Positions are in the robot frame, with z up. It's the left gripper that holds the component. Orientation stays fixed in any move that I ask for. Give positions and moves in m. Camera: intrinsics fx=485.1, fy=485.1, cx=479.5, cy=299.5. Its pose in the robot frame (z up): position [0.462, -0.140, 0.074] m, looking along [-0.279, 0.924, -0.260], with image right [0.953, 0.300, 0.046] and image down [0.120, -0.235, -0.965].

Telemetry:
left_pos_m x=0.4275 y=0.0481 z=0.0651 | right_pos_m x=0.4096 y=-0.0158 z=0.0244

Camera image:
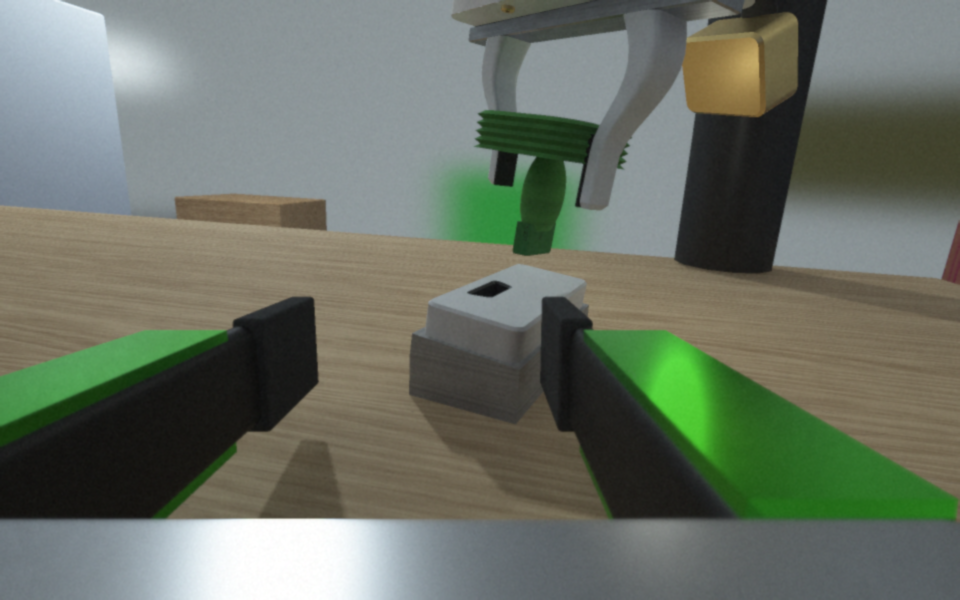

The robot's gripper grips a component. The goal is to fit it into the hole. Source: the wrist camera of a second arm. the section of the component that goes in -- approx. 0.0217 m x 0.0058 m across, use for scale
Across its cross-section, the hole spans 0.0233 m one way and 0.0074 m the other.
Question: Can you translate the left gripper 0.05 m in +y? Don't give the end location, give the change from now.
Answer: x=0.0000 y=0.0500 z=0.0000
